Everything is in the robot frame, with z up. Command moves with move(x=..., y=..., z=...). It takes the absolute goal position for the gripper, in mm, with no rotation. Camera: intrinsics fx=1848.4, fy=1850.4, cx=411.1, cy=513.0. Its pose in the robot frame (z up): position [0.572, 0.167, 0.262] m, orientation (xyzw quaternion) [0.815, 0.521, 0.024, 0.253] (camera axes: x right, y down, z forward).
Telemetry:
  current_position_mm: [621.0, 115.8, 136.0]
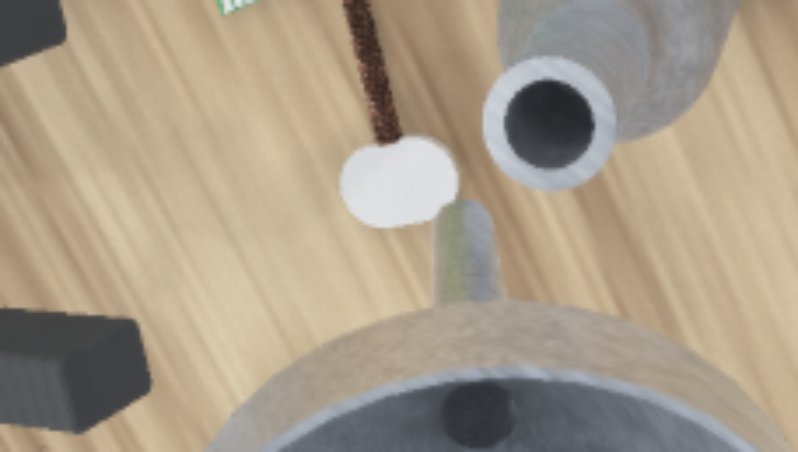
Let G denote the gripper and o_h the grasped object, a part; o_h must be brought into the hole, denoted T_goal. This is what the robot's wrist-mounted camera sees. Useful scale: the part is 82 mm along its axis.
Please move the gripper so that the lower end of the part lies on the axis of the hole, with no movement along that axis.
move(x=614.9, y=129.0, z=136.0)
